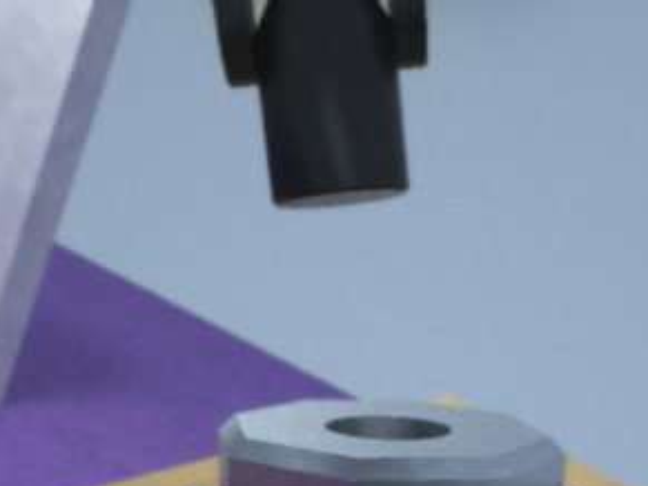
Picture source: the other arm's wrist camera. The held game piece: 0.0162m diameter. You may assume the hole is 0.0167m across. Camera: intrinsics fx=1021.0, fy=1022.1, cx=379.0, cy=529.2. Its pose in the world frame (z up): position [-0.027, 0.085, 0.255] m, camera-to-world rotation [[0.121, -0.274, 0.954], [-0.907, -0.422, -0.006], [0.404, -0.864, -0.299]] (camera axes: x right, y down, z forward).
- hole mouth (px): (388, 427)
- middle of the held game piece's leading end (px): (341, 199)
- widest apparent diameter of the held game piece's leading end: 130 px
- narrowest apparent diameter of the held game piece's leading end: 13 px
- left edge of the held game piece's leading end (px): (276, 206)
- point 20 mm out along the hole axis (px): (394, 269)
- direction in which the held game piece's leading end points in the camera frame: [0.11, 0.97, 0.22]

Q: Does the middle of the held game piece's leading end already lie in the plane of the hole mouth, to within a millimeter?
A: no
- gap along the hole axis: 27.8 mm
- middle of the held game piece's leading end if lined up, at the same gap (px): (397, 203)
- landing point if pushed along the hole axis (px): (335, 434)

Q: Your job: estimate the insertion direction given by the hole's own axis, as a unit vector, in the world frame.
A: [0.00, -0.37, -0.93]

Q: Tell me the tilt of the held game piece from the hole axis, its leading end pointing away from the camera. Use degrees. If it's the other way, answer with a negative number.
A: -4

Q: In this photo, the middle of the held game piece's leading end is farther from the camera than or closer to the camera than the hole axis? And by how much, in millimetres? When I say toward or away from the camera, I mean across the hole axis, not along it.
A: closer, 5.8 mm

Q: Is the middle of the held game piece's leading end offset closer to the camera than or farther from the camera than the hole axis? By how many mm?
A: closer, 5.8 mm

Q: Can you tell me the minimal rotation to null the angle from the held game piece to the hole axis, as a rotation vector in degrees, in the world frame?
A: [9, -3, 1]

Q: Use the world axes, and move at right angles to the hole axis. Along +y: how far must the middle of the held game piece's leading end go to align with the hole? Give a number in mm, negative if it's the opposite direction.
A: -5.5

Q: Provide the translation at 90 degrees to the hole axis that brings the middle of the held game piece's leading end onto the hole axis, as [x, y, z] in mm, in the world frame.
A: [6.6, -5.5, 2.2]

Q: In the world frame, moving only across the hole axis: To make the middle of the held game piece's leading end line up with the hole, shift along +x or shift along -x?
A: +x

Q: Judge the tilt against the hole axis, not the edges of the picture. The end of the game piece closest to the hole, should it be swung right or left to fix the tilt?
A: It should be swung left.

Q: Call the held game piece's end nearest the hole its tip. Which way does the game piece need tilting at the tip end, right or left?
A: Left
